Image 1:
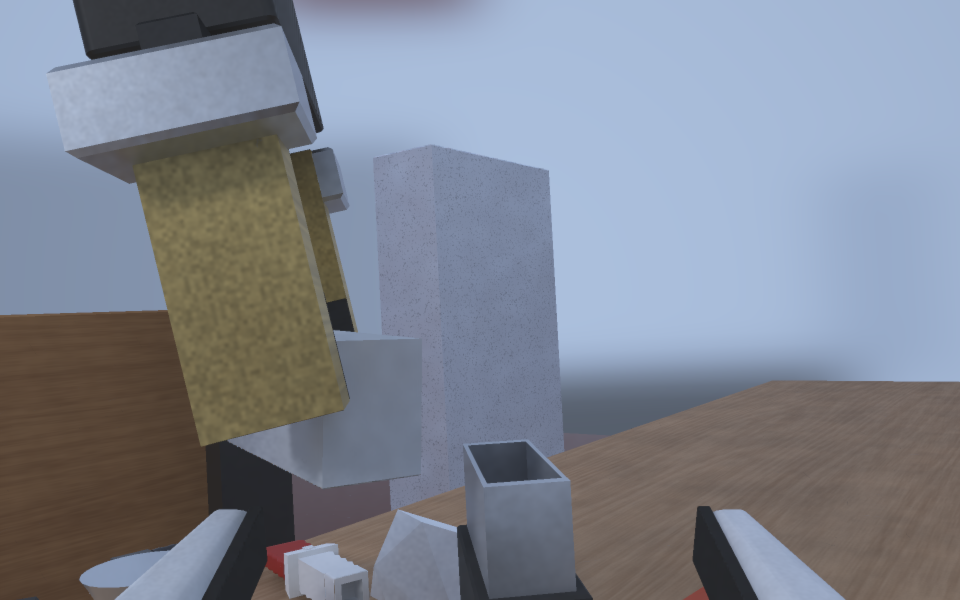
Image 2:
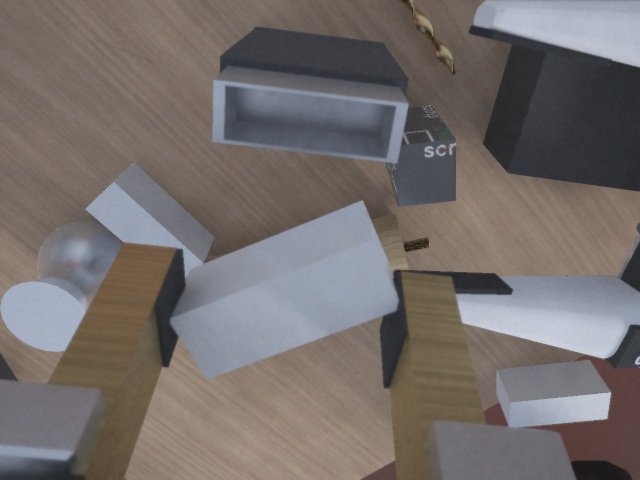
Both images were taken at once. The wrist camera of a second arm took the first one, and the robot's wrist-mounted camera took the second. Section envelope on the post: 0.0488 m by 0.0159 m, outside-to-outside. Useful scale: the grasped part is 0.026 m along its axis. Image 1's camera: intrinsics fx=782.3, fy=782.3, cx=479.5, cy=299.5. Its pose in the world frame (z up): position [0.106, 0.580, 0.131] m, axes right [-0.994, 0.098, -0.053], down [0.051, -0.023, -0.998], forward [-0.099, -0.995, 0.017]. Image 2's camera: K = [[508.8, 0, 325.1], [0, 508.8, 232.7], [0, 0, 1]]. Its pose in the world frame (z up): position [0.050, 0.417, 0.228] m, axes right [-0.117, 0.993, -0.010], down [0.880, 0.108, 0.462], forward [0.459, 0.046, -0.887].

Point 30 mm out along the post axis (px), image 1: (501, 318)
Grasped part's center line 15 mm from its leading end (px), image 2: (287, 290)
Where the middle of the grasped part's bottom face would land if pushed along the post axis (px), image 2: (290, 258)
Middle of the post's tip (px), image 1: (508, 459)
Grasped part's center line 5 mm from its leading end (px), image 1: (314, 433)

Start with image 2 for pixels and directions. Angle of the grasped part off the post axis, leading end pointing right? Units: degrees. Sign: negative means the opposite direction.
-1

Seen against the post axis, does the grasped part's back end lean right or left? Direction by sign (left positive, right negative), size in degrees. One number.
-1
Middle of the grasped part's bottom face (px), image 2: (289, 263)
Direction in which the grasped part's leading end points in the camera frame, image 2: [-0.03, -0.41, 0.91]
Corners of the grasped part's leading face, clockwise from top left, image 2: (190, 268), (362, 199), (387, 259), (223, 321)

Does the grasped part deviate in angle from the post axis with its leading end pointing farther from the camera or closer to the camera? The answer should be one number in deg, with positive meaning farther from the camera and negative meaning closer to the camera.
3

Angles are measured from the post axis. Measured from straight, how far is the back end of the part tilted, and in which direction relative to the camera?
3°, toward the camera
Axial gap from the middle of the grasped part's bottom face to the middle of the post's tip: 3 mm

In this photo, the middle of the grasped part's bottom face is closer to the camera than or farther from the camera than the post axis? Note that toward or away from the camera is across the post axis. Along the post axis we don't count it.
Farther

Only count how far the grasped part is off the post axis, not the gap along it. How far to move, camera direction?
40 mm toward the camera.

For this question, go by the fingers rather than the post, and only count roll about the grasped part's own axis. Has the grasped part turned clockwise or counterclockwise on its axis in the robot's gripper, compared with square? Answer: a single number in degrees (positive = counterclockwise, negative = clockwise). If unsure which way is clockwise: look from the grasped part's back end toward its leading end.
30
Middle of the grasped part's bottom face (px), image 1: (314, 457)
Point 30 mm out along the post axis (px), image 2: (302, 162)
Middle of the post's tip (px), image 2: (308, 123)
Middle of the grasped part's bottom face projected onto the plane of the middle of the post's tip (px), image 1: (315, 472)

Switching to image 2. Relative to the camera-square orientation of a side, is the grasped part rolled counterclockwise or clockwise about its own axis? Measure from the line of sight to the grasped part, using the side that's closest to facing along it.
Counterclockwise

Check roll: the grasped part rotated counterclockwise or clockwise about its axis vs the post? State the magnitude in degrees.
30° counterclockwise

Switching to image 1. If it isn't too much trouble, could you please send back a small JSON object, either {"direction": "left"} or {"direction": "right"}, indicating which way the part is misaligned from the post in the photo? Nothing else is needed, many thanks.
{"direction": "left"}

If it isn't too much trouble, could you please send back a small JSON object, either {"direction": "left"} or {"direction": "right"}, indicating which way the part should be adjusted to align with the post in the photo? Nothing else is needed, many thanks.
{"direction": "right"}
